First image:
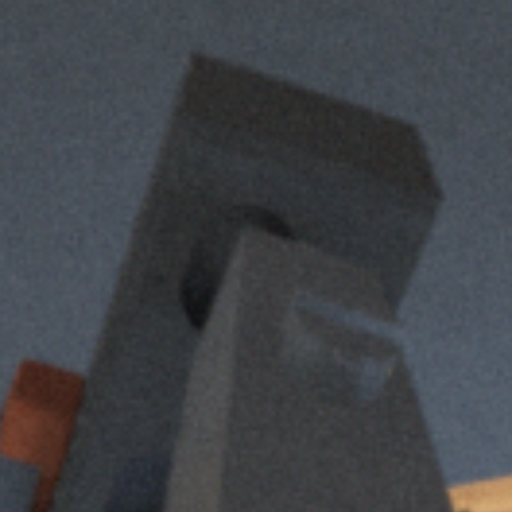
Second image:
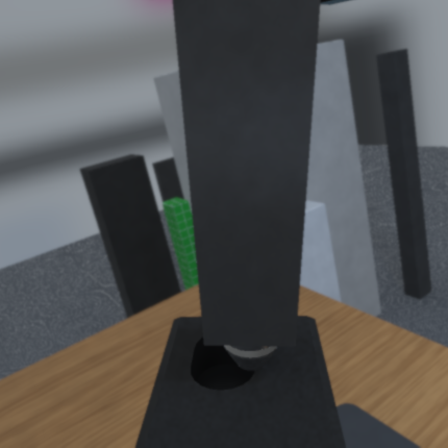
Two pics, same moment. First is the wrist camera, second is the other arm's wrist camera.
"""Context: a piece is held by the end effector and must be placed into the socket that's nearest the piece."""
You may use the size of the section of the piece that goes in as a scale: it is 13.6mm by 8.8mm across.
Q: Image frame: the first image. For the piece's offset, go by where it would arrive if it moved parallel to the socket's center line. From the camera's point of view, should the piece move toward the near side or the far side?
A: Toward the near side.

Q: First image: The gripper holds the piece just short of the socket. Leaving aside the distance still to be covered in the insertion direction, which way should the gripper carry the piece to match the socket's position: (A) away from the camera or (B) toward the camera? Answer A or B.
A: B

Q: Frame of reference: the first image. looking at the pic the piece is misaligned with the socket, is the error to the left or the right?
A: to the right

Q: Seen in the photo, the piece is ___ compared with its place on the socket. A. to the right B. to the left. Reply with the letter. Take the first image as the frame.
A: A

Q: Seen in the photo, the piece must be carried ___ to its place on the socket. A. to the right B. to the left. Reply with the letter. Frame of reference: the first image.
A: B

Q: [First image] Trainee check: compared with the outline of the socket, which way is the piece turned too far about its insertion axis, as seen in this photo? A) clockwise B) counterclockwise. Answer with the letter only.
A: A

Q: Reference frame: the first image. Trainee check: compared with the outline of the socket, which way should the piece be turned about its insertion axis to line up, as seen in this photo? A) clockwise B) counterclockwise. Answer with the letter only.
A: B

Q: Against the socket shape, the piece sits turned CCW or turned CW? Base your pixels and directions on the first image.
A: CW
